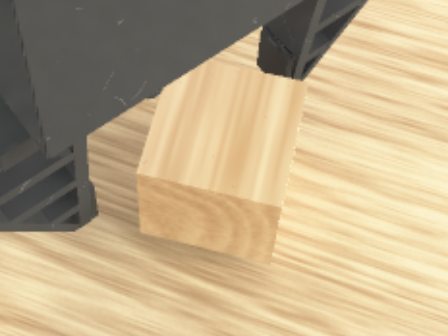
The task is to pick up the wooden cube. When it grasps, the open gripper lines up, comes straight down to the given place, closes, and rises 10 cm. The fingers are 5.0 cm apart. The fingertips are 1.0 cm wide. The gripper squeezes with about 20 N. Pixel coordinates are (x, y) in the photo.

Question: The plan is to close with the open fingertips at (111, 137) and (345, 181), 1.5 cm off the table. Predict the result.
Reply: It's held firmly, and lifts cleanly.
